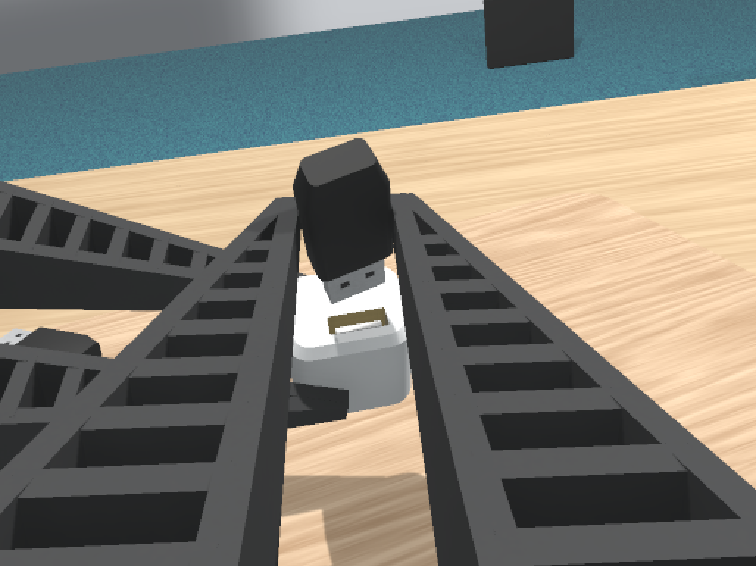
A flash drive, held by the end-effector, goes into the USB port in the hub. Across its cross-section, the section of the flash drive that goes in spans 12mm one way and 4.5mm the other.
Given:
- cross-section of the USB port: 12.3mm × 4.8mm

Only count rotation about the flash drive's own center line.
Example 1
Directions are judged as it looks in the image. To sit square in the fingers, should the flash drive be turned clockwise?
Yes
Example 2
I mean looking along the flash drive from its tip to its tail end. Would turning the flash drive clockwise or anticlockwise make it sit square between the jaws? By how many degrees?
Anticlockwise, 22 deg
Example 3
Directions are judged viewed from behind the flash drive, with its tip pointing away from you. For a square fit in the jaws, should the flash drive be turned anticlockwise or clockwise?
Clockwise
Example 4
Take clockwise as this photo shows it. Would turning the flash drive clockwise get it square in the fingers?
Yes
